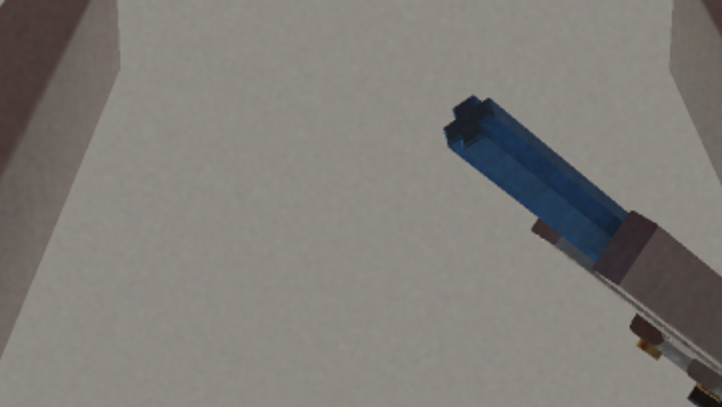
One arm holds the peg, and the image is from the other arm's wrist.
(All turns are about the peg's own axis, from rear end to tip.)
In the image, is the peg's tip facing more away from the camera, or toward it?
toward

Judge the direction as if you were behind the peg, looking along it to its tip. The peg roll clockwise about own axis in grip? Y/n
no

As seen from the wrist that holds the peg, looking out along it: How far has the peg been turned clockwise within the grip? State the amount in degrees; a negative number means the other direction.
-31

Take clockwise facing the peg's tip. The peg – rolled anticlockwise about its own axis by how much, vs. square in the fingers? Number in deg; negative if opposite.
-31
